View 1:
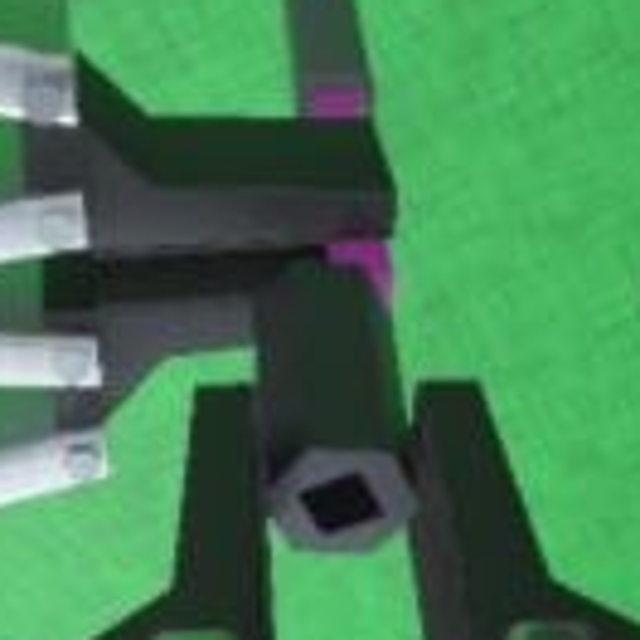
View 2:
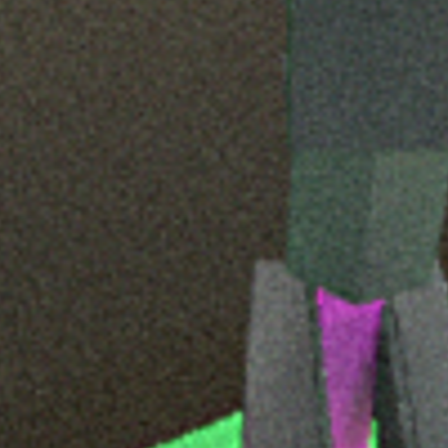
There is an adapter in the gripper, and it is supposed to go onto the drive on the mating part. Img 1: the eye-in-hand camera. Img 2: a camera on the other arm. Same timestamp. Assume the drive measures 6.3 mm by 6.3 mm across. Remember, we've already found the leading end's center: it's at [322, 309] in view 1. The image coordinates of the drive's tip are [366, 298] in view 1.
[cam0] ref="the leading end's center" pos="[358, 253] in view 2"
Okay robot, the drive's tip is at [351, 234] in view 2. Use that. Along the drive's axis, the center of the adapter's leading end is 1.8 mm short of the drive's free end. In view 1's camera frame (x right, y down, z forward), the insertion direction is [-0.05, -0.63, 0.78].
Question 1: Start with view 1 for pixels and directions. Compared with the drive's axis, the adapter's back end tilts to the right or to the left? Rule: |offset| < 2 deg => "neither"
neither
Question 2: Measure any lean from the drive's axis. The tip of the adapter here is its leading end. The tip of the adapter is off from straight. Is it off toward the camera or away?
toward
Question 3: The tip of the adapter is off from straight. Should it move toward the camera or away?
away
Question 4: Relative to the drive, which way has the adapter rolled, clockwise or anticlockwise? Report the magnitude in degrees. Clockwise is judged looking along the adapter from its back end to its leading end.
24 deg anticlockwise
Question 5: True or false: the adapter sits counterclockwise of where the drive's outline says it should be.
True.
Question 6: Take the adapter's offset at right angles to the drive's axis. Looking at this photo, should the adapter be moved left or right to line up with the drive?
It should be moved right.
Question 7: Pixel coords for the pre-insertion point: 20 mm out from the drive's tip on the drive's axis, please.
[384, 409]
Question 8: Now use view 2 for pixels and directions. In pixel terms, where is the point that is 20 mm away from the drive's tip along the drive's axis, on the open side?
[361, 59]
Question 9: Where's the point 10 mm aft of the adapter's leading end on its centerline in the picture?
[368, 169]
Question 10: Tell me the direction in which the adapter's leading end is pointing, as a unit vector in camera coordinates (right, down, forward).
[-0.02, 0.71, 0.70]
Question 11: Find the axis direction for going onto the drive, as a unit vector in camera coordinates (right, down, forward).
[0.02, 0.72, 0.70]
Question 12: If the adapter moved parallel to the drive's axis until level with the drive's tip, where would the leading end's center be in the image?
[357, 268]
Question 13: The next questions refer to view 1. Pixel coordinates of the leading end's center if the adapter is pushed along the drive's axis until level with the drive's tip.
[321, 300]
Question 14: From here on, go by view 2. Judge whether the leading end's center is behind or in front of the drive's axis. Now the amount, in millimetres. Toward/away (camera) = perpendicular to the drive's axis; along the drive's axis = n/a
5.0 mm in front
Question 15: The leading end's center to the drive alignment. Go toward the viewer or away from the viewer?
away
